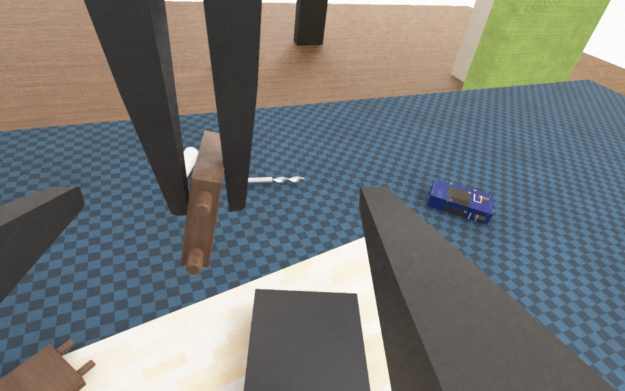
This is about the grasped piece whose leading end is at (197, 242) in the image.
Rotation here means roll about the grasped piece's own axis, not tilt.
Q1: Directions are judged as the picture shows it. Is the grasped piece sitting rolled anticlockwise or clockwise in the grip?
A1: clockwise
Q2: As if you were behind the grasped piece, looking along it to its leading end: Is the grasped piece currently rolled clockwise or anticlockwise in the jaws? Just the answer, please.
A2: anticlockwise
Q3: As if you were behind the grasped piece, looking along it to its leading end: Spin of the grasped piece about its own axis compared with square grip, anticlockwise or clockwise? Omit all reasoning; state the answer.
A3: anticlockwise
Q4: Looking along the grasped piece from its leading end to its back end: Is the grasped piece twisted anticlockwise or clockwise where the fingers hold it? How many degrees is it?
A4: clockwise, 14.2°
